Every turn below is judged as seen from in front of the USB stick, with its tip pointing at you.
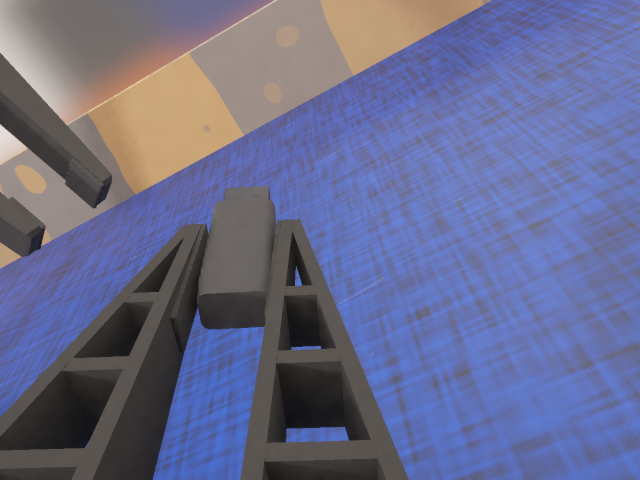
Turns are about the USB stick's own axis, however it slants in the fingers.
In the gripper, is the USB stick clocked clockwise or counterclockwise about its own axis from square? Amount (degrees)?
2° counterclockwise
